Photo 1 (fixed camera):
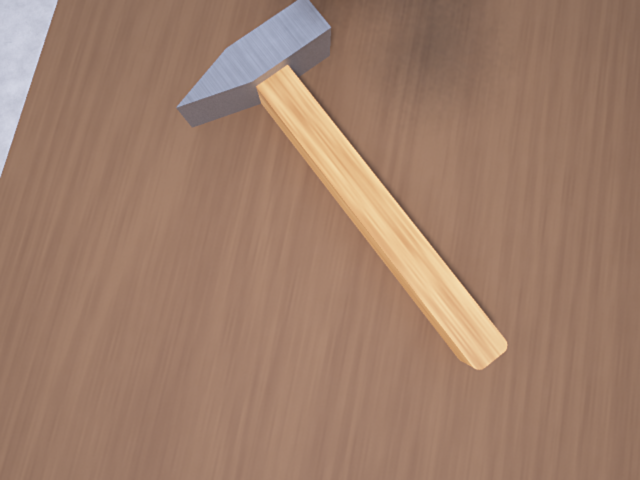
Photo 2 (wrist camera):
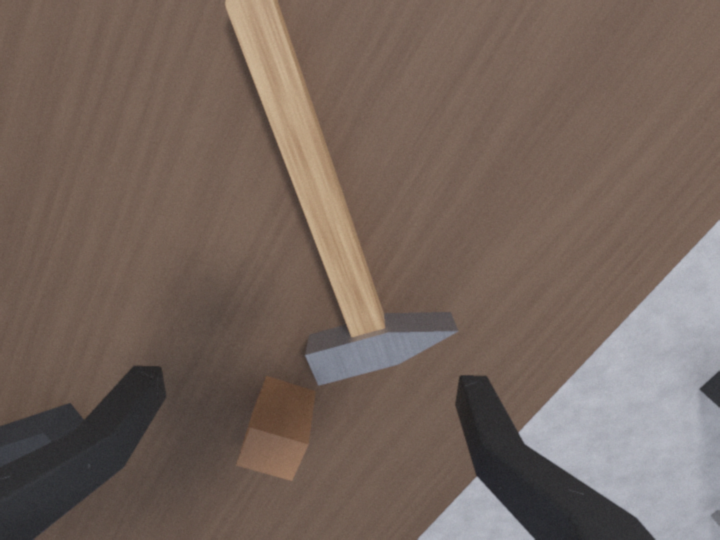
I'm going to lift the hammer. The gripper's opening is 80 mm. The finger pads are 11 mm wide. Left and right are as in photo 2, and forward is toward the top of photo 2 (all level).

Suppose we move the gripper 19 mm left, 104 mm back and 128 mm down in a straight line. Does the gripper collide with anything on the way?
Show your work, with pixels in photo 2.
Path of the gripper's tip: (311, 386) to (308, 391)
Height above the table: 183 mm to 55 mm
Nothing is in the way.
Answer: No
